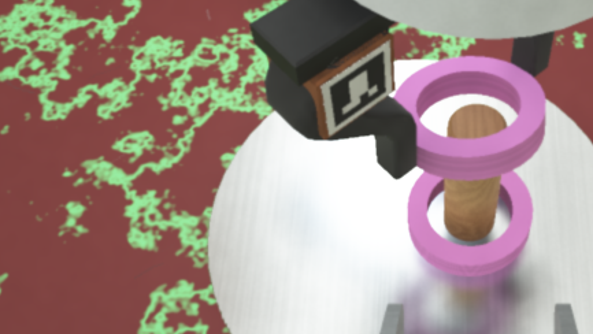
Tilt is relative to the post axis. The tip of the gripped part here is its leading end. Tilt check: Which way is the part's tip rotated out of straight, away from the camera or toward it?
The tip is rotated 13° toward the camera.

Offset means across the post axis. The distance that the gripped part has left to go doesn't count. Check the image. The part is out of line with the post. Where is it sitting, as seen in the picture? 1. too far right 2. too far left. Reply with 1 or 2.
2

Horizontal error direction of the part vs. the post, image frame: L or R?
L

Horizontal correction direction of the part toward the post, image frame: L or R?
R

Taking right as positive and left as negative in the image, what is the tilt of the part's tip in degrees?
5°

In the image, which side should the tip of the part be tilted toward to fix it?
Left

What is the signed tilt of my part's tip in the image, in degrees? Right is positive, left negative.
5°

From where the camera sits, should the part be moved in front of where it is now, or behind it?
behind

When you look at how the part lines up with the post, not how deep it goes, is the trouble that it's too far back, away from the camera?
No
